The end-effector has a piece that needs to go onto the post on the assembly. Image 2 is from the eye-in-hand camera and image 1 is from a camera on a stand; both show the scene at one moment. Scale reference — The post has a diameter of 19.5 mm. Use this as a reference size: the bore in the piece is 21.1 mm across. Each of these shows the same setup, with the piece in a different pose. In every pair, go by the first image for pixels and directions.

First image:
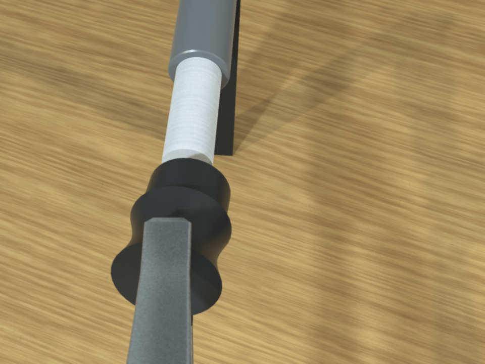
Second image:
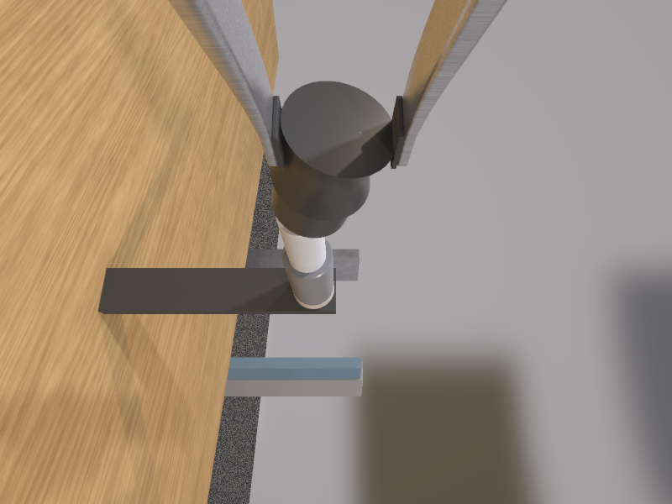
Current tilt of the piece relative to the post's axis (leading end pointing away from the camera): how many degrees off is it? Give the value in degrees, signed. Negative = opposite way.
14
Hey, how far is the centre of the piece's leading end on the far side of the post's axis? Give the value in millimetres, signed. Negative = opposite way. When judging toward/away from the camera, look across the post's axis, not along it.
-5.8
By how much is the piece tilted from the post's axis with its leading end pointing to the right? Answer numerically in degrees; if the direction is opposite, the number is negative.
5
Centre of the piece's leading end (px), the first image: (190, 190)

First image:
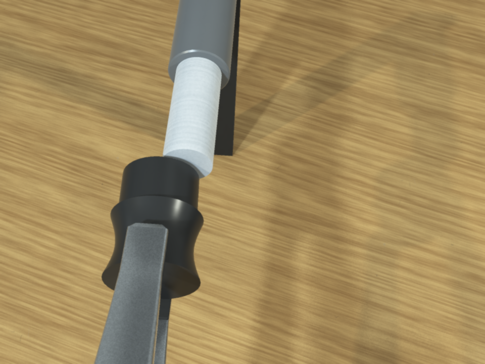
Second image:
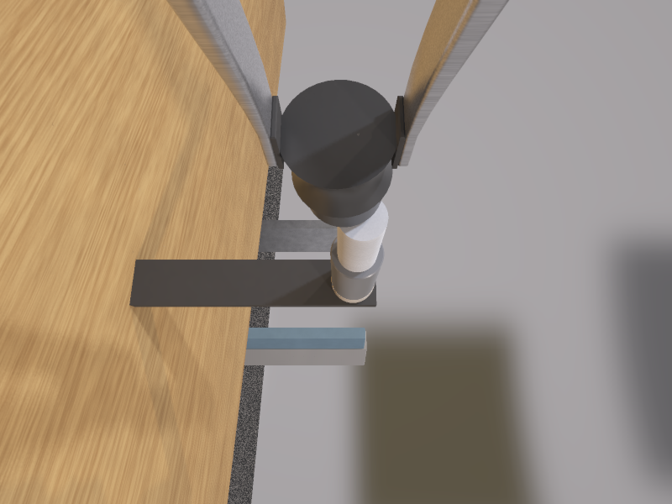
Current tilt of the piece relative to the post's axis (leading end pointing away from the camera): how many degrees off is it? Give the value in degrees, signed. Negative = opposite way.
-3
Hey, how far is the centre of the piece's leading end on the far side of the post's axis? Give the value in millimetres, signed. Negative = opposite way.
8.4
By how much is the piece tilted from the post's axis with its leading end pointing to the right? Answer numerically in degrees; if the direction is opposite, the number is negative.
-3
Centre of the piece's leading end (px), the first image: (161, 177)

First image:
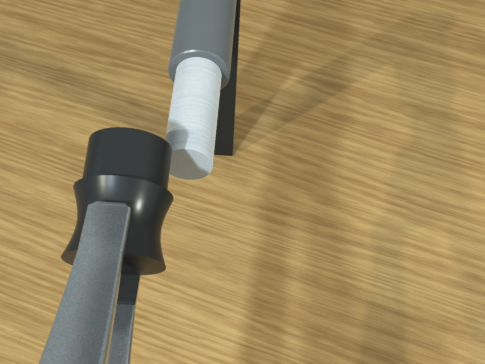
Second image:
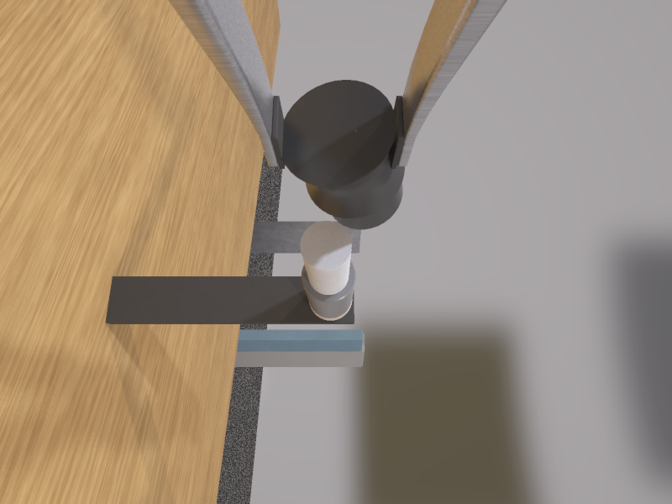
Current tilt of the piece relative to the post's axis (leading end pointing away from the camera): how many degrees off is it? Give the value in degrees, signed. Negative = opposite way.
-14
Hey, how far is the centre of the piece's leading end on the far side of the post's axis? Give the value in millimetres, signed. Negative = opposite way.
-11.1
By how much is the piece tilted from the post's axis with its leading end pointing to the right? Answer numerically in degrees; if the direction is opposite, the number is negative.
-2
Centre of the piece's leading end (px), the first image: (130, 145)

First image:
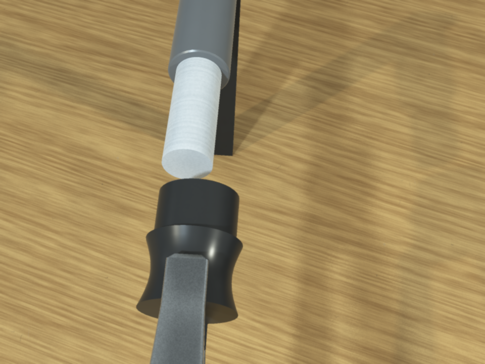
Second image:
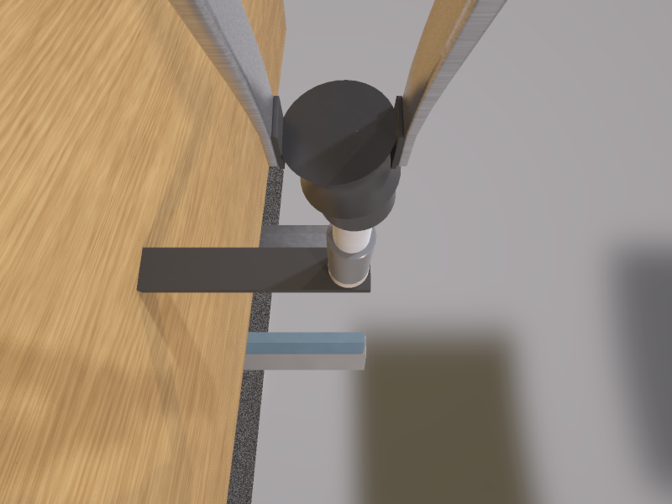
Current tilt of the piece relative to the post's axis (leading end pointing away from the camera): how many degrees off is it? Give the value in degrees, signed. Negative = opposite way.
-10
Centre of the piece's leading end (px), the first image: (199, 195)

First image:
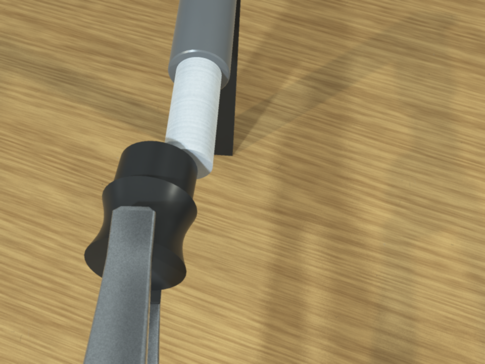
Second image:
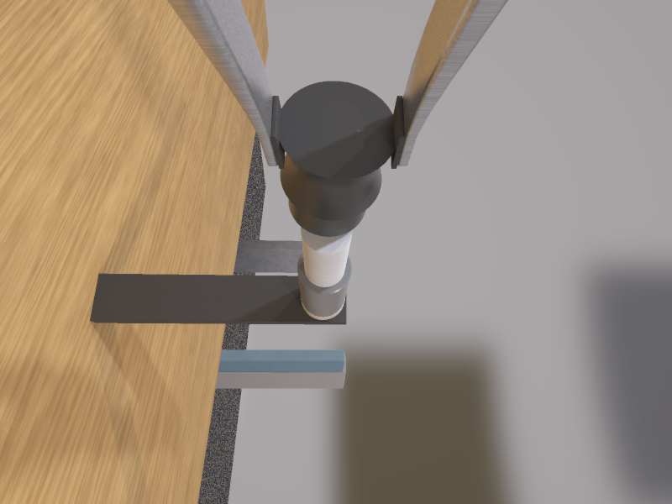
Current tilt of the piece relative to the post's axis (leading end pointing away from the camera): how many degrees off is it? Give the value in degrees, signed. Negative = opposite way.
2
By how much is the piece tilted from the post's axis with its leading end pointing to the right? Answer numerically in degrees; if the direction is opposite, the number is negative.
3
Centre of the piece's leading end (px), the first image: (159, 166)
